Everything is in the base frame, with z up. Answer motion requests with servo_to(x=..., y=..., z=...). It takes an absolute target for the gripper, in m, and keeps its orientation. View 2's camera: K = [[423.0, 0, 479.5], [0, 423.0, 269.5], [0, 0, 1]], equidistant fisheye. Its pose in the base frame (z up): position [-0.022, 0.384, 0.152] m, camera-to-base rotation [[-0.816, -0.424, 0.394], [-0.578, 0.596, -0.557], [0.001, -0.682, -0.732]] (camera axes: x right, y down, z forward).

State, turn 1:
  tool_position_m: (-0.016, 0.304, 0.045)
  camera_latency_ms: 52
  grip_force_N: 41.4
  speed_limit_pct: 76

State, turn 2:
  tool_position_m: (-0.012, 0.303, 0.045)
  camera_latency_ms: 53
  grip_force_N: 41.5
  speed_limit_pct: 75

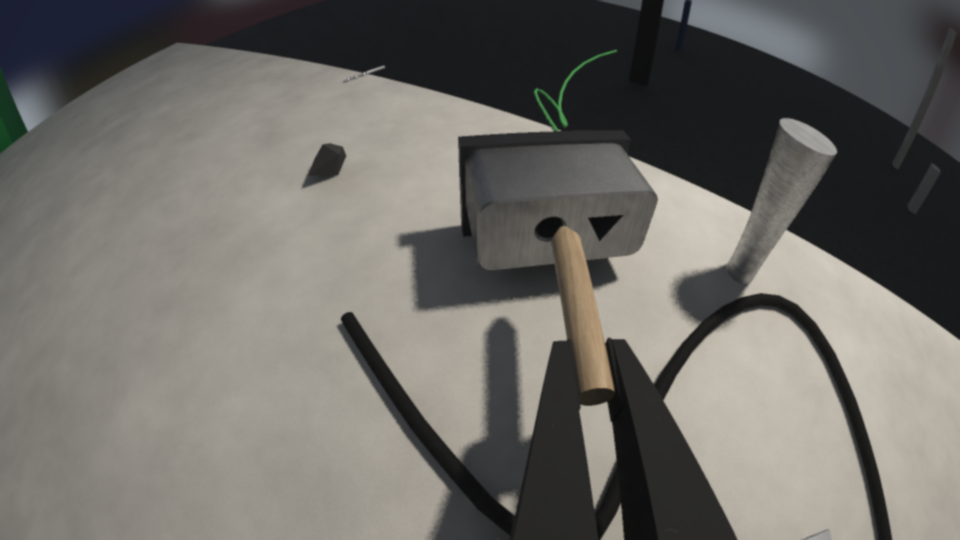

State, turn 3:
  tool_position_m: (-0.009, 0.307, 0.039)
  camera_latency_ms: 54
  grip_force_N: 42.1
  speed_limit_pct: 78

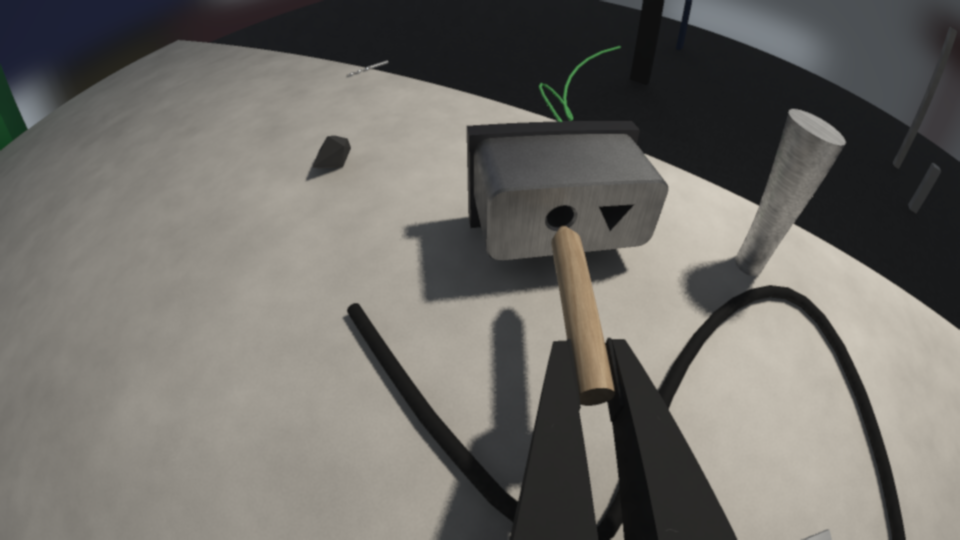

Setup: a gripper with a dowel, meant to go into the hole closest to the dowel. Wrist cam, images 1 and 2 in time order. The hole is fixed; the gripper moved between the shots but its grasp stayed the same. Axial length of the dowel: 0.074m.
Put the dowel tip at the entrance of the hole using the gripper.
servo_to(x=-0.004, y=0.298, z=0.036)

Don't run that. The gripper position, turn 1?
(-0.016, 0.304, 0.045)
